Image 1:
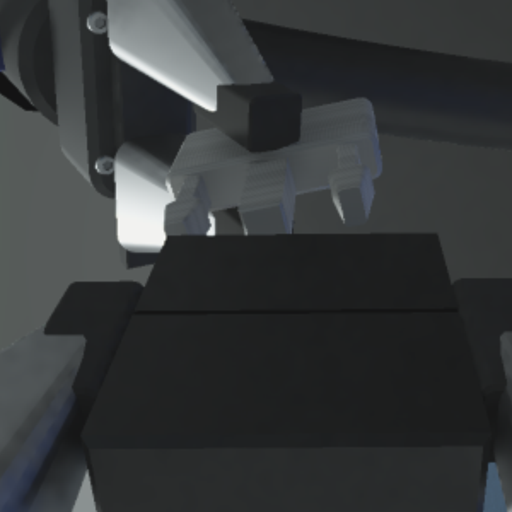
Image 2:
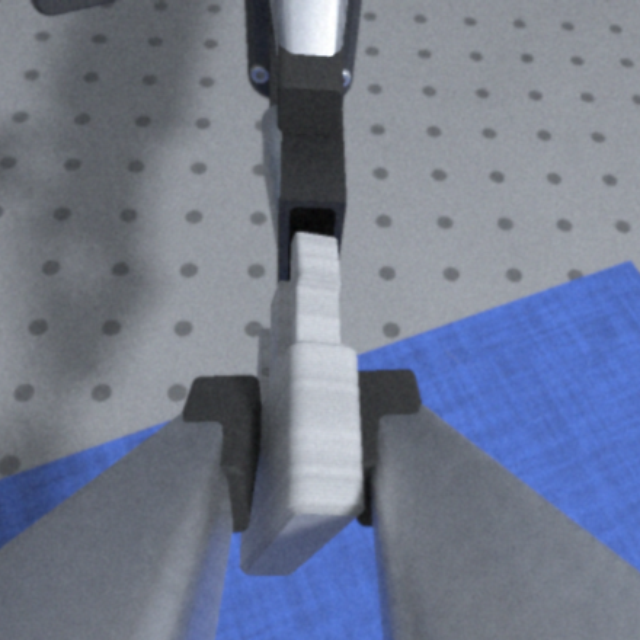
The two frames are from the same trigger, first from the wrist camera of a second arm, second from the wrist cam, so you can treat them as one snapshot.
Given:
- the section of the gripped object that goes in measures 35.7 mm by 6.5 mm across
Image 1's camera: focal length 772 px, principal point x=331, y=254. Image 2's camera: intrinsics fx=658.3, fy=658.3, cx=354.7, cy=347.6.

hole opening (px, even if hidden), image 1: x=302, y=266
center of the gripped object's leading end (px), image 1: x=264, y=224
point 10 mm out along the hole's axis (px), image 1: x=305, y=236
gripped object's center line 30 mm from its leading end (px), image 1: x=276, y=157
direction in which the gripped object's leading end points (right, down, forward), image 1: [0.00, 0.46, -0.89]
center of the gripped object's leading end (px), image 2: x=293, y=292
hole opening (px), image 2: x=308, y=273
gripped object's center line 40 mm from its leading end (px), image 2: x=292, y=527
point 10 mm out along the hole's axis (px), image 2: x=309, y=319
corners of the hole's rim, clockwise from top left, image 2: x=289, y=206, x=337, y=208, x=323, y=325, x=286, y=324
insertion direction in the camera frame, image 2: [-0.04, -0.87, 0.49]
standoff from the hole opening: 9 mm
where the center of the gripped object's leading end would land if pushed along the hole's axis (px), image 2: x=293, y=252
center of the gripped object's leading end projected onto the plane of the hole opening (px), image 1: x=260, y=249
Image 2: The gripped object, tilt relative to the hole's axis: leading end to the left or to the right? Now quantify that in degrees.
0°
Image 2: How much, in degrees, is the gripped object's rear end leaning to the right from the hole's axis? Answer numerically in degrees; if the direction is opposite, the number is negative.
0
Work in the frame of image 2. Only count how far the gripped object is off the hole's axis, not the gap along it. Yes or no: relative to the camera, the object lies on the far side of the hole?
No
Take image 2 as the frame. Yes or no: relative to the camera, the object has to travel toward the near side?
No
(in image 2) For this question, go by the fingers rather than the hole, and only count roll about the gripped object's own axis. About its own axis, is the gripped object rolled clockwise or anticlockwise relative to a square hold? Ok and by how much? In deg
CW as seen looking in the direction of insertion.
clockwise, 17°
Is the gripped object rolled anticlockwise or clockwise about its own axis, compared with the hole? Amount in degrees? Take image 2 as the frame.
clockwise, 12°
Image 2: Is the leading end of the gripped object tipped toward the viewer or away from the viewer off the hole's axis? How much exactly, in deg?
0°
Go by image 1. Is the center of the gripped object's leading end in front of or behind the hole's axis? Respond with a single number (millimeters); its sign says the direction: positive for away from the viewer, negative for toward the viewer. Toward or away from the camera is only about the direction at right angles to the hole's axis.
-2
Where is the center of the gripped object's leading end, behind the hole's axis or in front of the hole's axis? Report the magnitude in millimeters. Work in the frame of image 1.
in front, 2 mm
